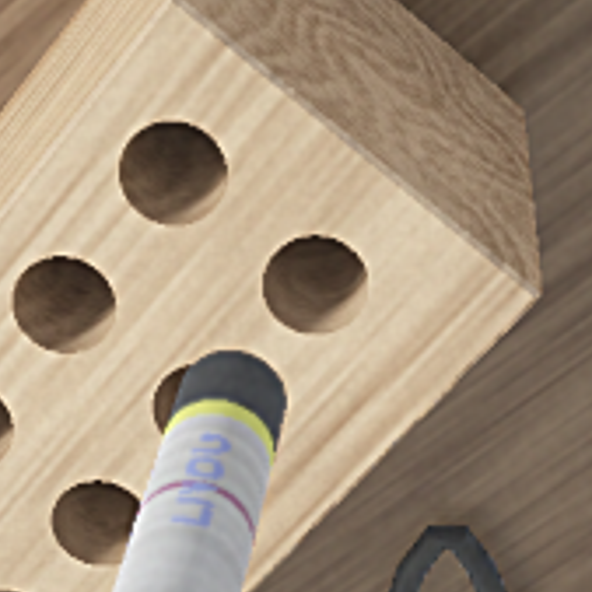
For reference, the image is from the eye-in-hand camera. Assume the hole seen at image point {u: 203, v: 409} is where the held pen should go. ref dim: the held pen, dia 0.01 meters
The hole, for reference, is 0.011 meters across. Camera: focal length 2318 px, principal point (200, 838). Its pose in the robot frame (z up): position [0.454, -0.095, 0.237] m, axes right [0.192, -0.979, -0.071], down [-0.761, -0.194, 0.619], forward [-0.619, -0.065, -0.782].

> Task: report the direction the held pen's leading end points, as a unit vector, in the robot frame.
[0.01, -0.07, -1.00]

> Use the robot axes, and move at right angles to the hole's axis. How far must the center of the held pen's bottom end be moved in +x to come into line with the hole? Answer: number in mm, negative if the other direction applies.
-17.0

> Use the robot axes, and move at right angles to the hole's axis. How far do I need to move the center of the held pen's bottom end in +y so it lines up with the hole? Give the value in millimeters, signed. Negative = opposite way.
1.6

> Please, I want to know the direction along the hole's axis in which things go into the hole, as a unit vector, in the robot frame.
[0.00, 0.00, -1.00]
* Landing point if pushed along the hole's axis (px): (250, 266)
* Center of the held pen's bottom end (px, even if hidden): (234, 394)
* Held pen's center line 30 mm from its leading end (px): (186, 563)
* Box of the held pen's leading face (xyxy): [191, 354, 277, 432]

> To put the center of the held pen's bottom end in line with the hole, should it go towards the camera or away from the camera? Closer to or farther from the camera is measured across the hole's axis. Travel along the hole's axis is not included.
Away

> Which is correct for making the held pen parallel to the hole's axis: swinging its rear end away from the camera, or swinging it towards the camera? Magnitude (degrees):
Towards, 1°
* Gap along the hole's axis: 27.7 mm

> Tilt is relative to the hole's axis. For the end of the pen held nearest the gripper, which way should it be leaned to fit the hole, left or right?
right

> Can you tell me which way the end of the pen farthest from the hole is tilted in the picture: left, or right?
Left
